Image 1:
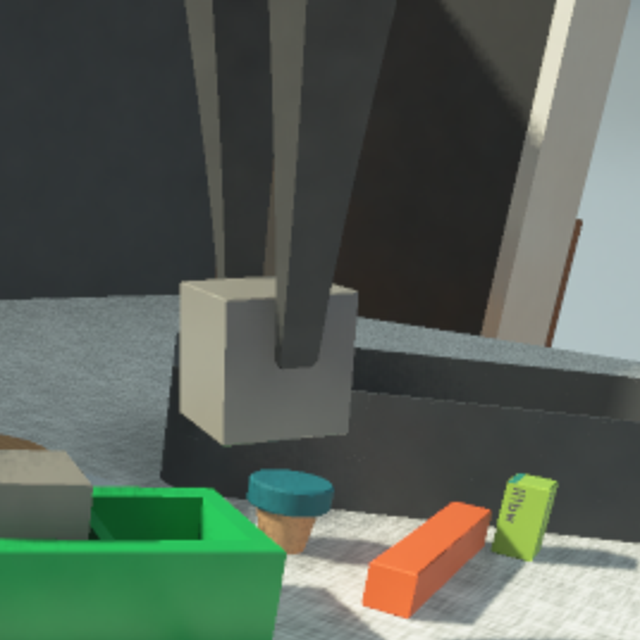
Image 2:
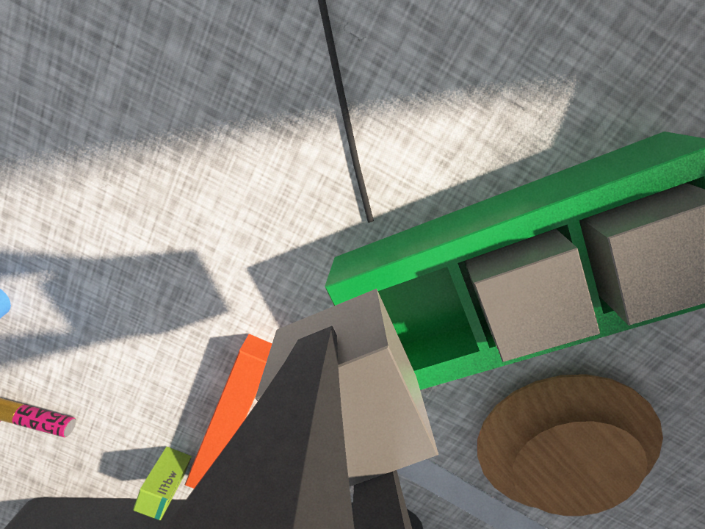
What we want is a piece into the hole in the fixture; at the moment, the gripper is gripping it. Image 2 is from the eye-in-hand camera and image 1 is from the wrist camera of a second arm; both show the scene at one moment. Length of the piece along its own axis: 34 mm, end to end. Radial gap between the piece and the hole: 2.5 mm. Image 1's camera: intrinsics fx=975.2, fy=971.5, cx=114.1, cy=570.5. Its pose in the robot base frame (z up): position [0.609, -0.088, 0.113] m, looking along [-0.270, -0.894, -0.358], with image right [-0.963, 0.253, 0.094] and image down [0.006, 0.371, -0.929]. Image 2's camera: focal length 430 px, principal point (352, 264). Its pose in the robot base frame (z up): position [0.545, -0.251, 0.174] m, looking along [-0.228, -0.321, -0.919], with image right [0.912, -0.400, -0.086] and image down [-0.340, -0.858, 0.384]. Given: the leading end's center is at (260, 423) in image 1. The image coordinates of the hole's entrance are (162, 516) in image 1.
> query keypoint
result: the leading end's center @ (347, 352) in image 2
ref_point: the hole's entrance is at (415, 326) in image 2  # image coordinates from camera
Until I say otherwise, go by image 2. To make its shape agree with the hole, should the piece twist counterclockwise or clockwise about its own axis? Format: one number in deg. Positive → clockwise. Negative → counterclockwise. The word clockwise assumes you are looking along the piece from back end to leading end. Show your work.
Across its leading end, its midline runs from (301, 371) to (395, 333)
Matched to the hole, that would run from (301, 371) to (395, 333)
So it's rolled about 0°
Answer: 0
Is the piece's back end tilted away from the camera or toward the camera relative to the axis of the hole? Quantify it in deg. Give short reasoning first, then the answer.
Leading end at (347, 352)
30 mm back along its center line: (349, 415)
If it were straight, that would be at (336, 422)
The difference has a component of 6.8 px toward the camera
At about 3.2 px/mm, that's 6.8 / 3.2 = 2.1 mm
Its back end leans asin(2.1 / 30) = 4° that way, so its leading end points away from the camera
Answer: Toward, 4°
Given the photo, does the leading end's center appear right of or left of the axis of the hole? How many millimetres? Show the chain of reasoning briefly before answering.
Leading end at (347, 352), hole at (415, 326)
Gap along the axis ≈ 31.3 mm
Pushed straight in, it lands at (355, 305)
Its miss has a component of 60.5 px left
Scale that way ≈ 2.65 px/mm
Offset = 60.5 / 2.65 = 22.8 mm
Answer: Left, 22.8 mm
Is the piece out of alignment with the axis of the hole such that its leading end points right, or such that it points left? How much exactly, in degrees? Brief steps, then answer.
Leading end at (347, 352)
30 mm back along its center line: (349, 415)
If it were straight, that would be at (336, 422)
The difference has a component of 13.2 px right
At about 4.06 px/mm, that's 13.2 / 4.06 = 3.3 mm
Its back end leans asin(3.3 / 30) = 6° that way, so its leading end points left
Answer: Left, 6°
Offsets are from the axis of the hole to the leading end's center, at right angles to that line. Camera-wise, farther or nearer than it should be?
Nearer
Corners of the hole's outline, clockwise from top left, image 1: (81, 495), (203, 497), (250, 539), (114, 539)
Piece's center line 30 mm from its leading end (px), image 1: (265, 304)
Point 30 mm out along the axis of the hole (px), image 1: (175, 411)
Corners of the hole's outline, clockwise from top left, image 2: (350, 300), (447, 266), (479, 351), (388, 378)
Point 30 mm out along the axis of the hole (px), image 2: (420, 375)
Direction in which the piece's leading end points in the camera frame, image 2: [-0.02, -0.32, 0.95]
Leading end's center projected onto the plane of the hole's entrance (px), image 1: (243, 536)
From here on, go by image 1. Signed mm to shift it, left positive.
22.6 mm
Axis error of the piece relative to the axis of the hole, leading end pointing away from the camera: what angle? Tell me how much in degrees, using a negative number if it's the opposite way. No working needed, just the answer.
4
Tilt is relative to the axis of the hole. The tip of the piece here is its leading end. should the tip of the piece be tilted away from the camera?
no
